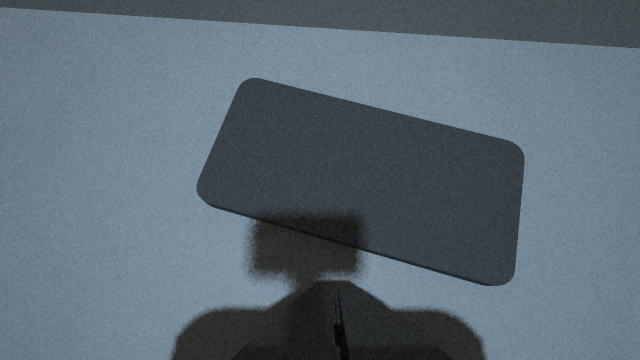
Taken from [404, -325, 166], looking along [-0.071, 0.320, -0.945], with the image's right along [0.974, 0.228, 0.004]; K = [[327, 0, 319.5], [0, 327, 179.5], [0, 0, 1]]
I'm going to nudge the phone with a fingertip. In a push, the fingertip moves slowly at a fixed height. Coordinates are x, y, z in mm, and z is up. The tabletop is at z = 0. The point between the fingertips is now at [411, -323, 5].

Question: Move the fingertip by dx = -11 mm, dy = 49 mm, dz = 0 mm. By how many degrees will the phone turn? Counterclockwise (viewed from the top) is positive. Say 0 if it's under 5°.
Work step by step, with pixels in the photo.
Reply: The push goes from [333, 292] to [332, 190].
In the photo, it goes mostly up.
The center of mass is at [362, 173].
The push's line passes left of the center of mass.
Pushing up, left of the center of mass, turns it clockwise.
Answer: -10
